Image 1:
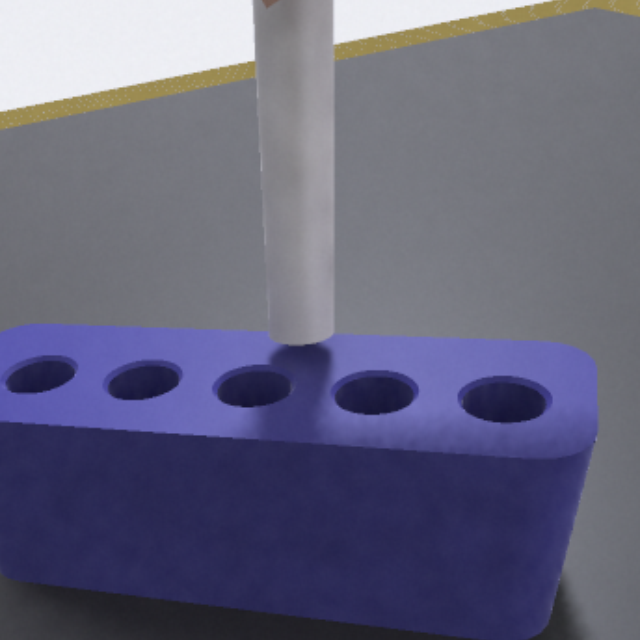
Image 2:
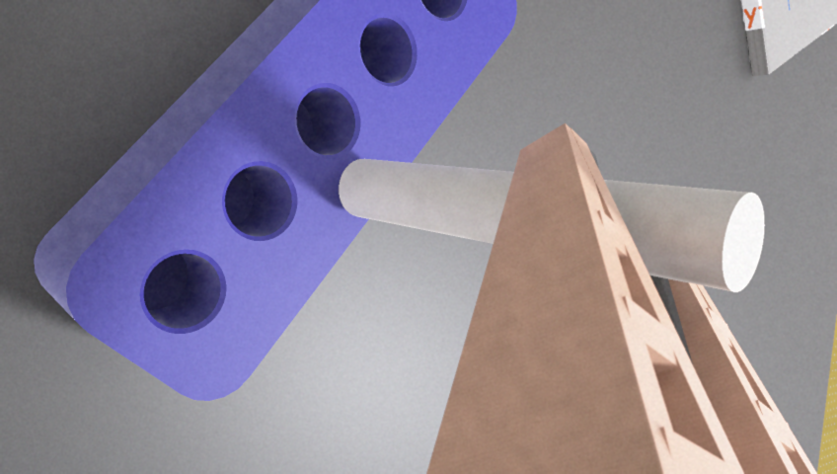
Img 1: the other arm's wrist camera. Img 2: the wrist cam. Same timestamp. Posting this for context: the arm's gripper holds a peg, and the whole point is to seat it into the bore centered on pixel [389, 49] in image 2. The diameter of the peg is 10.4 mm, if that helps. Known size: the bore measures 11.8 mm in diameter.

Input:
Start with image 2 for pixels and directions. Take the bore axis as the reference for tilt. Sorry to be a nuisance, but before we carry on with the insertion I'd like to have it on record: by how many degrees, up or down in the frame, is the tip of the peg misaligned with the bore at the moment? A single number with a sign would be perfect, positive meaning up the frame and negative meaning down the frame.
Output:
+4°
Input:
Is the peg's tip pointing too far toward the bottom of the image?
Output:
No
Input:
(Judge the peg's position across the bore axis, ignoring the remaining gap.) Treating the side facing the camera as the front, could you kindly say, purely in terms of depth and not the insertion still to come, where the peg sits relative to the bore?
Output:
In front of it
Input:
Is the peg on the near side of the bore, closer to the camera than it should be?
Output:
Yes
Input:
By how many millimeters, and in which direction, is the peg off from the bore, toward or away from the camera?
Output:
11.3 mm toward the camera
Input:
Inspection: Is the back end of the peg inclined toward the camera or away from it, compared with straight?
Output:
The back end is inclined 4° away from the camera.
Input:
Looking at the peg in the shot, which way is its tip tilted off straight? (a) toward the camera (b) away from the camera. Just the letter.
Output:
a
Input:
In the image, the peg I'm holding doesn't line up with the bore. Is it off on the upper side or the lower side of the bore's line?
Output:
lower
